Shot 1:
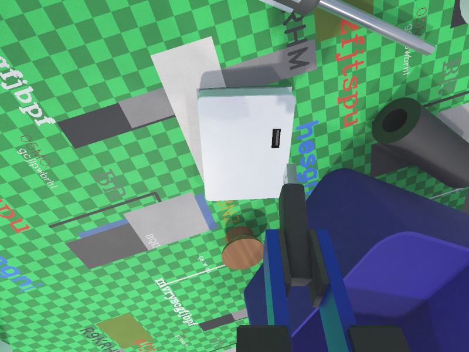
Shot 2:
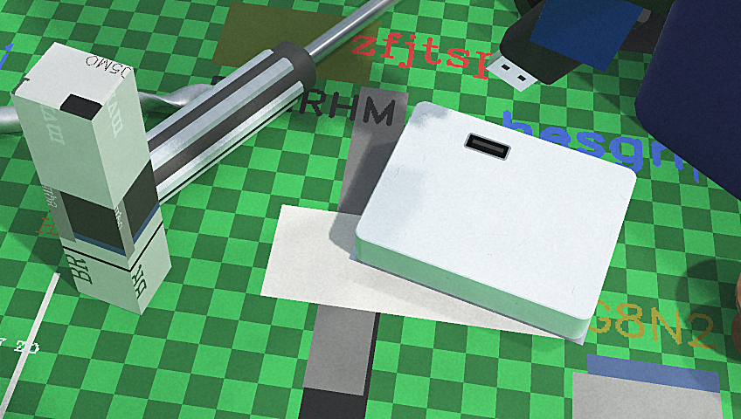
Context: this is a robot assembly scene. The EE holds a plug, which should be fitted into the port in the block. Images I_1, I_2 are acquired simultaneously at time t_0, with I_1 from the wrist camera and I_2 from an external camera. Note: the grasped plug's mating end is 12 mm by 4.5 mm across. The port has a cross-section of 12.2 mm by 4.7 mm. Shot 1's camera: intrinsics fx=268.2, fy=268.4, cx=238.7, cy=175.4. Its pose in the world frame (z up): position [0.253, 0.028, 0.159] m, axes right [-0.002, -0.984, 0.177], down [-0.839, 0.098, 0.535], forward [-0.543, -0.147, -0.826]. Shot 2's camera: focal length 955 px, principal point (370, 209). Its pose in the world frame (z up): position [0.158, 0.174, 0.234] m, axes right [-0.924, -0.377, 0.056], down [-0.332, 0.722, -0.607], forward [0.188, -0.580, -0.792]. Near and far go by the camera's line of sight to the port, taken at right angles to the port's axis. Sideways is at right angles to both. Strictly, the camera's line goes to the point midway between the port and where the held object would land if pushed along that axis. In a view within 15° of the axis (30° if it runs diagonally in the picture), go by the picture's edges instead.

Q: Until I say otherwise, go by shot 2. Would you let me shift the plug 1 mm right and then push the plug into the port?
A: Not yet. That move goes the wrong way. Swing the plug's tail end 24.4 degrees left and 11.3 degrees away from the camera, pivoting on its tip. Move the plug 1 mm left. Then push it straight in.
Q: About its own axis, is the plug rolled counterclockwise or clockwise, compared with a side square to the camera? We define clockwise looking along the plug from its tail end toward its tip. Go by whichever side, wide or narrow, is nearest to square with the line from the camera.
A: Counterclockwise
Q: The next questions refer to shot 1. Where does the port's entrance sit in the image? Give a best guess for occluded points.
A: (276, 138)
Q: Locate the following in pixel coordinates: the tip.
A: (289, 170)
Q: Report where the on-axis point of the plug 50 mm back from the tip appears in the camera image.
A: (296, 280)
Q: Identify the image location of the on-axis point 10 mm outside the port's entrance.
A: (279, 146)
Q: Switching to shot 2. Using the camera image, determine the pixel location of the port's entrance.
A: (487, 146)
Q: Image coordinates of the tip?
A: (505, 74)
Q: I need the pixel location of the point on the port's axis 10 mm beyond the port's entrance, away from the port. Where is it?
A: (491, 126)
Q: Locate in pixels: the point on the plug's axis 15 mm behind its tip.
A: (535, 52)
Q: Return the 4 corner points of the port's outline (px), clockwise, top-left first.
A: (470, 134), (509, 147), (504, 159), (465, 145)
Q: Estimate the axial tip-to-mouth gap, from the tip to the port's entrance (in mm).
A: 34 mm
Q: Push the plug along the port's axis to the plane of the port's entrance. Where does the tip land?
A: (490, 147)
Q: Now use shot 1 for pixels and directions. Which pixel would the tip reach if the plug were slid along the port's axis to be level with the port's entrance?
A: (276, 139)
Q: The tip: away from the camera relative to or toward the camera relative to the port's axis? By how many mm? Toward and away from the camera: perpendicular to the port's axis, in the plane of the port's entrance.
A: Away, 1 mm
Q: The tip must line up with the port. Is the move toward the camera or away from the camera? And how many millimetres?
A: Toward, 1 mm
